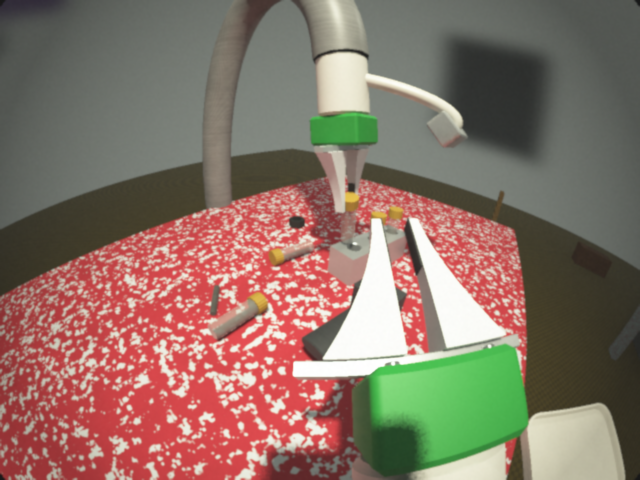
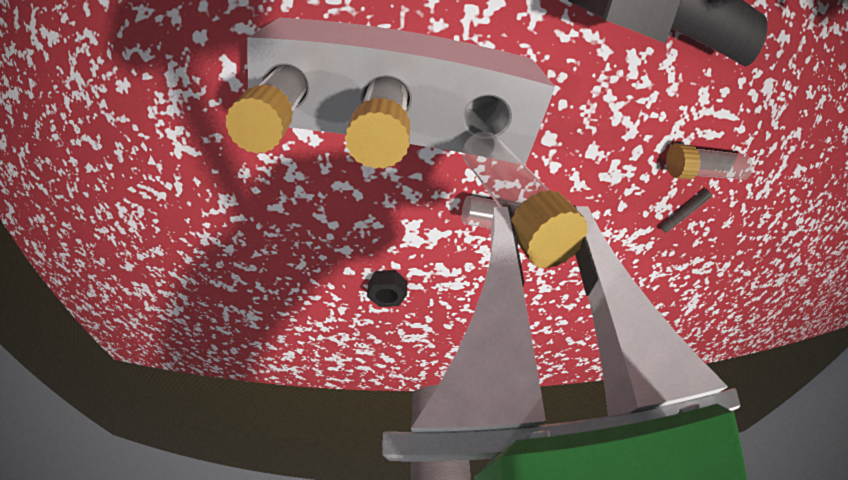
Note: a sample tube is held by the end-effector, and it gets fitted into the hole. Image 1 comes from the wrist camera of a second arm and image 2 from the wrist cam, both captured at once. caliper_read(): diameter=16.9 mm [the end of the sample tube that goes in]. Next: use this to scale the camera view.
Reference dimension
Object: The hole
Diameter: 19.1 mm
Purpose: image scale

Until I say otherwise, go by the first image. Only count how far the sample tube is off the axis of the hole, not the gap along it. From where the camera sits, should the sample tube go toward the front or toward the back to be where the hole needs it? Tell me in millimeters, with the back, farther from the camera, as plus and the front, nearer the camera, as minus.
-8 mm
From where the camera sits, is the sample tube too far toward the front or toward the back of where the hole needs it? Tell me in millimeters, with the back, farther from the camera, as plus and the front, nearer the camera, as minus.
+8 mm
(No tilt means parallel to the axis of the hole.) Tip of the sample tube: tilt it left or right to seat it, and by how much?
Left by 2.7°
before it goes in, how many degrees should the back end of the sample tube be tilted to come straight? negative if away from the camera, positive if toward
-15.1°
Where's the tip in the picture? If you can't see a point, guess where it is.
x=347, y=239
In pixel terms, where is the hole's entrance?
x=354, y=246
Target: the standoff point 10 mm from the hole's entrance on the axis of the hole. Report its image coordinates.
x=355, y=240
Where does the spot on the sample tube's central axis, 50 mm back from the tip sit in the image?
x=349, y=207
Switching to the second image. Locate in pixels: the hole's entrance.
x=487, y=117
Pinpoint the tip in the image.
x=480, y=149
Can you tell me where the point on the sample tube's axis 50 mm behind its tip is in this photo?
x=536, y=214
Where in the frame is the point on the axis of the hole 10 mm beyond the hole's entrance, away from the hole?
x=490, y=128
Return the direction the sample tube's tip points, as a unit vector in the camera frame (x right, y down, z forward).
[-0.25, -0.60, 0.76]
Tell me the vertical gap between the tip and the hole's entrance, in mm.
4 mm
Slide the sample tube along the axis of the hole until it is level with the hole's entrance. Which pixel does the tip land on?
x=479, y=143
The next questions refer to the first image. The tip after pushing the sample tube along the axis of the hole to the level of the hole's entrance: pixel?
x=346, y=242
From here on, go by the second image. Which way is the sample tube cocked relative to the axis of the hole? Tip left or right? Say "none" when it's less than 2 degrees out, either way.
left
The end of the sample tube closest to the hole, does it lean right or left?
It leans left.
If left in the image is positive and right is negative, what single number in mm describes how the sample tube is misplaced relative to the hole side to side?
+6 mm
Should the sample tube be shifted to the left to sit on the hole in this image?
No
